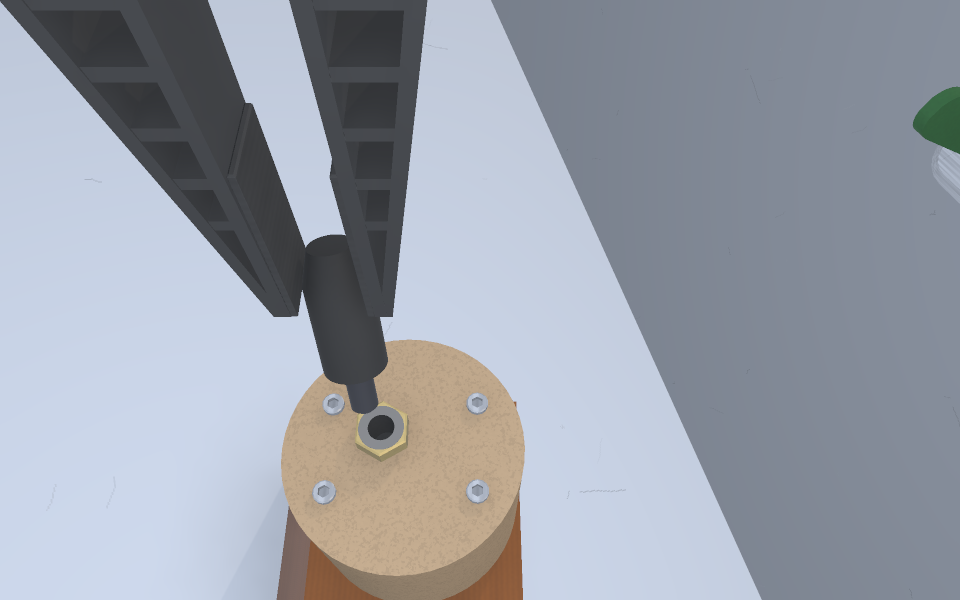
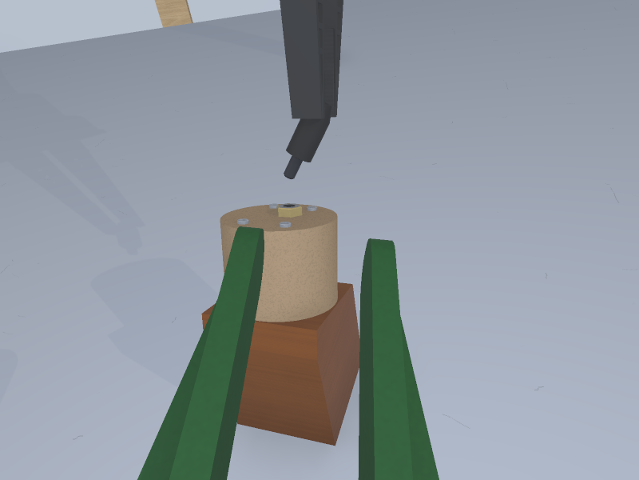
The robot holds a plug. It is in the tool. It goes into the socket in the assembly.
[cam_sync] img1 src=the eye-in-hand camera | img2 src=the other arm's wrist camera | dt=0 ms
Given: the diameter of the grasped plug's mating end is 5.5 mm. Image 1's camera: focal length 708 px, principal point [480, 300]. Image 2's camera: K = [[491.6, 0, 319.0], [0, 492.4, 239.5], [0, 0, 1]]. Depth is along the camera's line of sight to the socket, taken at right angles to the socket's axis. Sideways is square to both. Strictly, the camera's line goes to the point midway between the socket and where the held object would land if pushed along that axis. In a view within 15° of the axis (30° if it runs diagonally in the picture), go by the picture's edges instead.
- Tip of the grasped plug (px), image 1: [365, 407]
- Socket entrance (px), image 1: [381, 427]
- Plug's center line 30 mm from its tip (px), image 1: [336, 279]
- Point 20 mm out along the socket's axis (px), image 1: [368, 390]
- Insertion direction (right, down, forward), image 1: [0.00, 0.51, 0.86]
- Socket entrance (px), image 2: [289, 205]
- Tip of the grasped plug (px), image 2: [288, 177]
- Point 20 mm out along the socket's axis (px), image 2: [287, 162]
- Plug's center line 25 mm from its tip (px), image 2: [312, 127]
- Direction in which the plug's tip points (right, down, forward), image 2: [-0.44, 0.84, 0.32]
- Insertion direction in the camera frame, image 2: [0.01, 0.96, 0.28]
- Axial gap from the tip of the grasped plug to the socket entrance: 13.0 mm
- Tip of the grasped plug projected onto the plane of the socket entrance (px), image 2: [289, 205]
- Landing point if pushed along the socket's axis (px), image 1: [373, 430]
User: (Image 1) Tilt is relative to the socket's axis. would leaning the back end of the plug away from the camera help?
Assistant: no
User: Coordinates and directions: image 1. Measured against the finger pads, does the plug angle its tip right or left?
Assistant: Right
